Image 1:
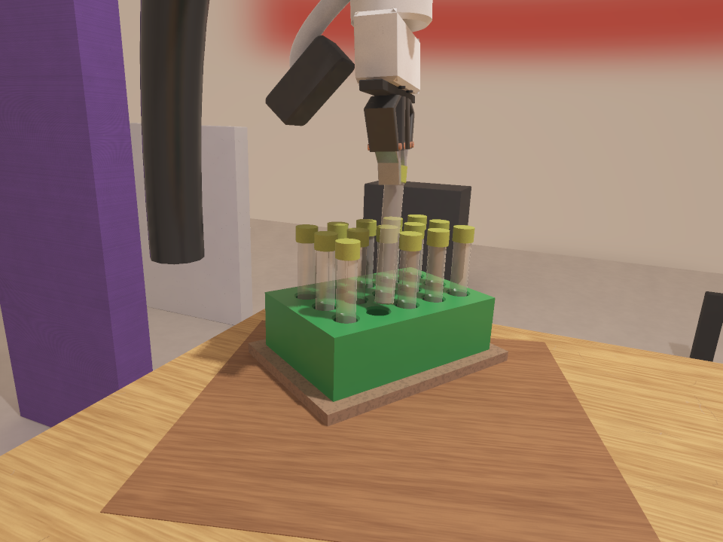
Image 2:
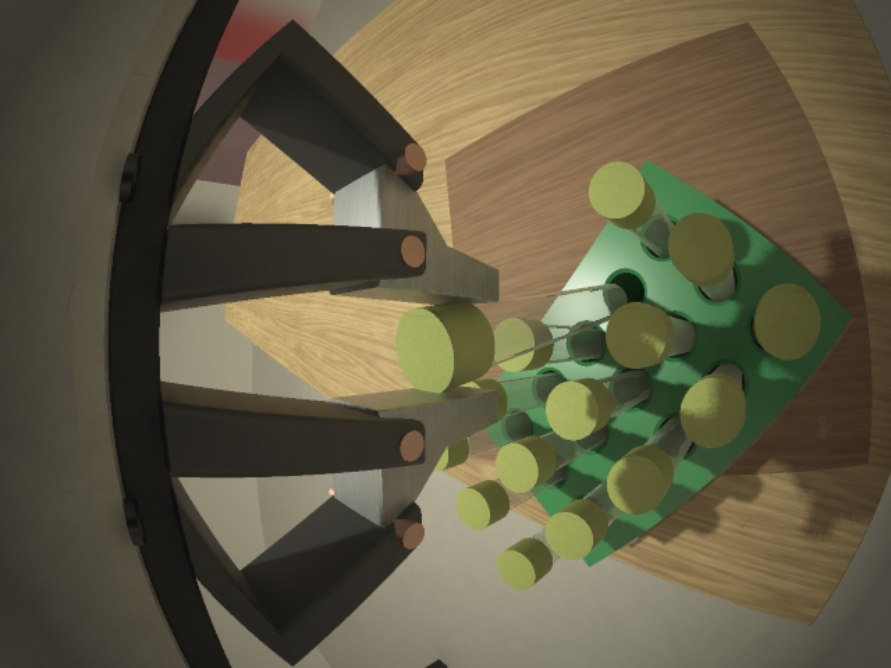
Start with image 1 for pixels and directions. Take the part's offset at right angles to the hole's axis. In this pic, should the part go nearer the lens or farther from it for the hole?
Nearer
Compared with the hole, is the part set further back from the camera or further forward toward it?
Further back
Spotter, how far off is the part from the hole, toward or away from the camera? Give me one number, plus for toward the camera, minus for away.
-3.1 mm
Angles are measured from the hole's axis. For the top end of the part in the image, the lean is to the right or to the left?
right
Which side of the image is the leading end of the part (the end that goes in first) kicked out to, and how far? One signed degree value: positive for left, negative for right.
2°
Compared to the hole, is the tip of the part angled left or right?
Left.
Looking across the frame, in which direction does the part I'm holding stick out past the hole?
To the right.
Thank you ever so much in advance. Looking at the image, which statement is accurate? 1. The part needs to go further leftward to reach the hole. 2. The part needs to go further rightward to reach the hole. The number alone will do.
1
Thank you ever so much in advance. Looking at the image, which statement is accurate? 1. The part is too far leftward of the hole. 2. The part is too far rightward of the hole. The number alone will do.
2
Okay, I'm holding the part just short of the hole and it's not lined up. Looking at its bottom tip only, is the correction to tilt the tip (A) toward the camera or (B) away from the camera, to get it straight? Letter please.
B
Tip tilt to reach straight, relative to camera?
10° away from the camera.
